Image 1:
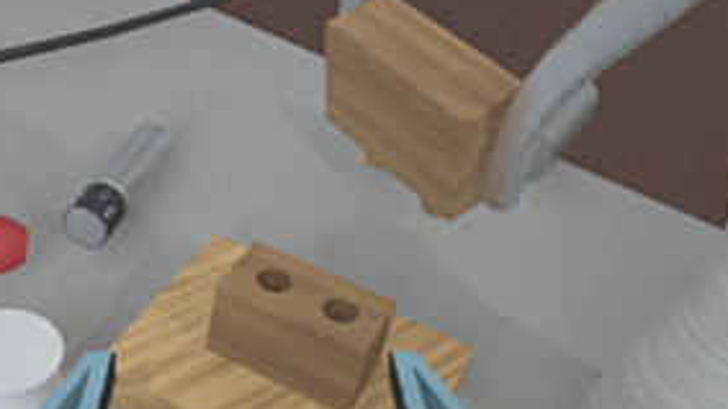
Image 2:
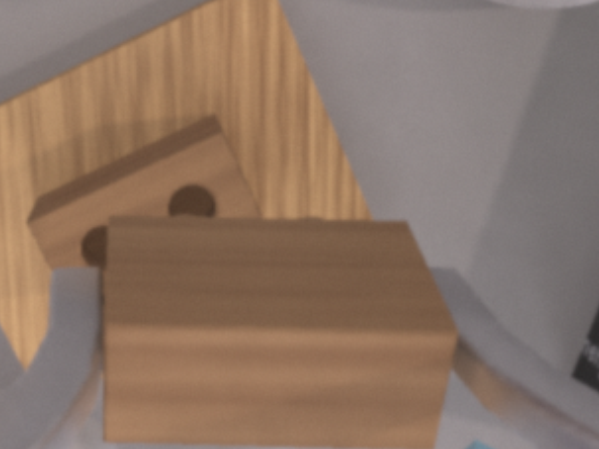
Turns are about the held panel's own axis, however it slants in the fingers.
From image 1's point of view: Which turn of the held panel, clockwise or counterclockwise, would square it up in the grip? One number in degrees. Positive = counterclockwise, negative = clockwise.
0
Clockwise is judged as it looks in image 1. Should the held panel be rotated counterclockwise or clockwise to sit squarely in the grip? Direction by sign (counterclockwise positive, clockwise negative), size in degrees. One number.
0
